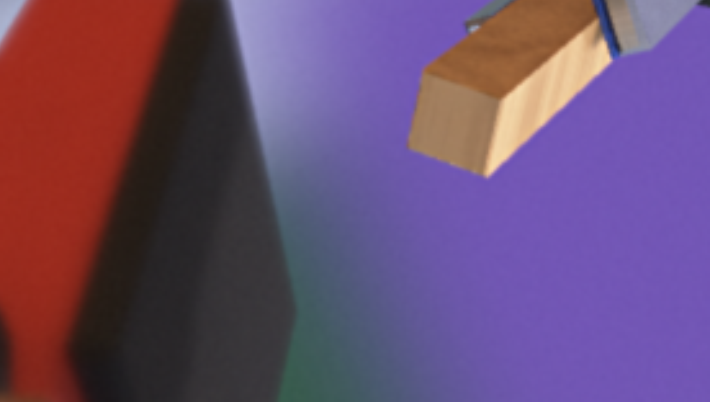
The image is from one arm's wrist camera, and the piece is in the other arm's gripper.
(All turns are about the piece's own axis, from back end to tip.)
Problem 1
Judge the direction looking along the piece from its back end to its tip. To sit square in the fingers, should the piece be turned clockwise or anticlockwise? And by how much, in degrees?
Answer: clockwise, 32°
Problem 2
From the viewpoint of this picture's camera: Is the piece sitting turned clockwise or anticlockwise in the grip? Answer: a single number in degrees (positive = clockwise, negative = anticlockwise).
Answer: 32
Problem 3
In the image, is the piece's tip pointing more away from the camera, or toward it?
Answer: toward
